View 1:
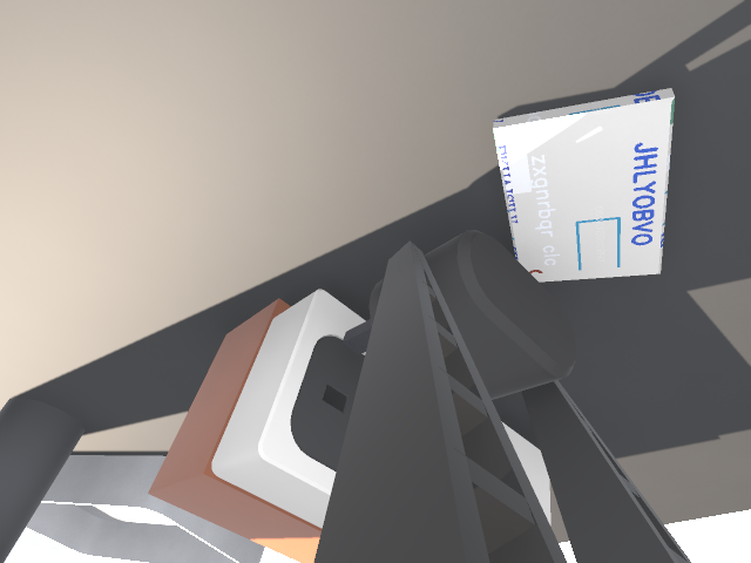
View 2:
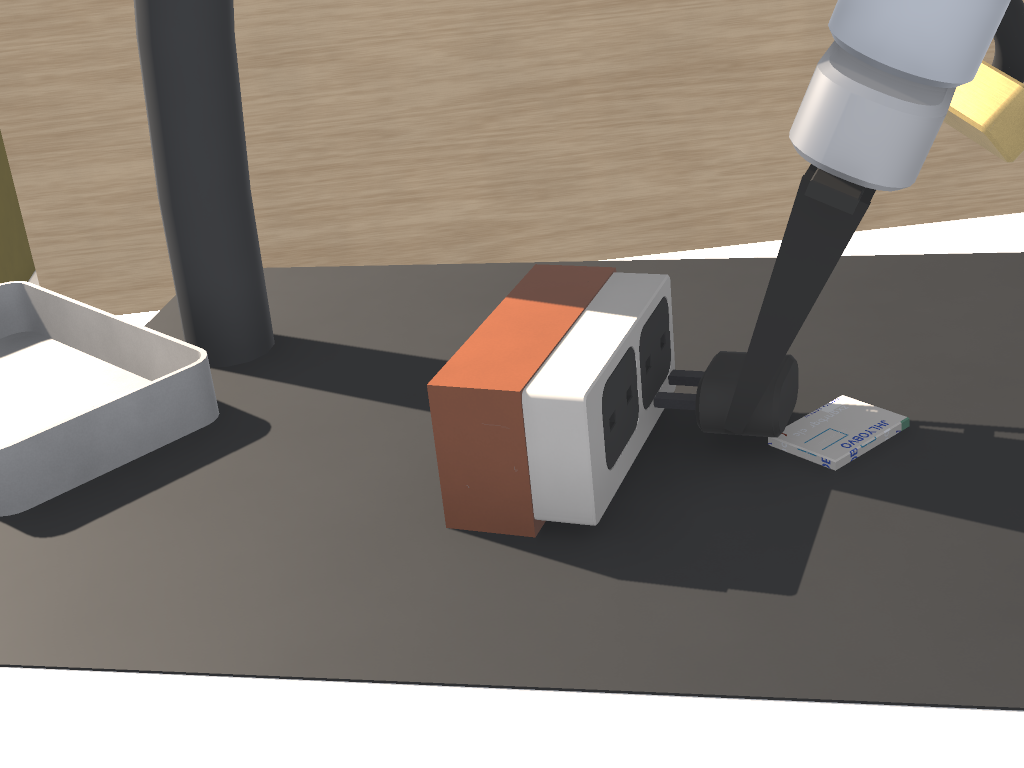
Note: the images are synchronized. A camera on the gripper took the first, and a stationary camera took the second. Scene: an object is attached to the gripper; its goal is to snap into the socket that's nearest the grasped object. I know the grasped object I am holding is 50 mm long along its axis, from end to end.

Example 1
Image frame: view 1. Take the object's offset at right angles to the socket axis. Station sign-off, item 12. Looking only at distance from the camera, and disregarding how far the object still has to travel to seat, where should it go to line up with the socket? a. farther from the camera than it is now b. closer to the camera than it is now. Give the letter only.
b
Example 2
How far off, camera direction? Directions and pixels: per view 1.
10.5 mm too far from the camera.
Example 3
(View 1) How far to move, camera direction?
10.5 mm toward the camera.
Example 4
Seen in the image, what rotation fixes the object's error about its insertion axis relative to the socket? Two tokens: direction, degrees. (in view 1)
anticlockwise 2
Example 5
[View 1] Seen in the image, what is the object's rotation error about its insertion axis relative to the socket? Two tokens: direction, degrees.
clockwise 2
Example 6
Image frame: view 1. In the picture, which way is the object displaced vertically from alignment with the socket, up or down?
Up
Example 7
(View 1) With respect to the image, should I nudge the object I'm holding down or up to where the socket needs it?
down
